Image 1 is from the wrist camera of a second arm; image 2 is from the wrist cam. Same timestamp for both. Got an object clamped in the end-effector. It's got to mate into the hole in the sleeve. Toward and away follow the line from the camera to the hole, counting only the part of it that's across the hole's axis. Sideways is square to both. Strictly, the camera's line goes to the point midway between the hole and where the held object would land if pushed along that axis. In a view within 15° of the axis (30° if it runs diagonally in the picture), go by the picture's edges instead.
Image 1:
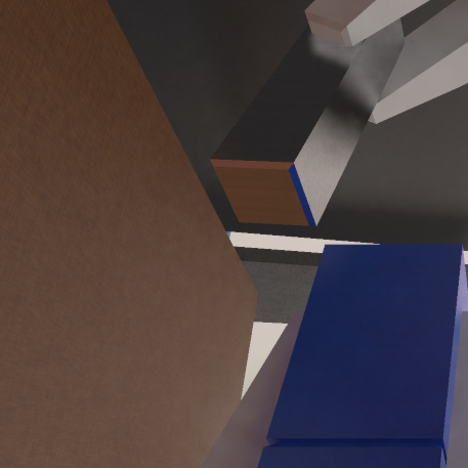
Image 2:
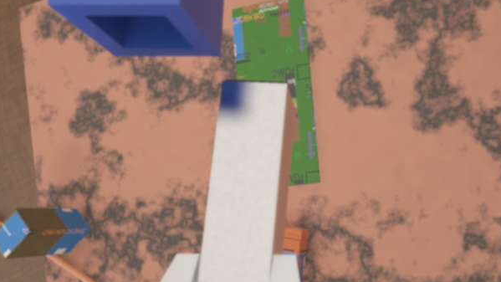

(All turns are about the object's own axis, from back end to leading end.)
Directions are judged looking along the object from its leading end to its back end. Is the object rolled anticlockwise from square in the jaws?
no
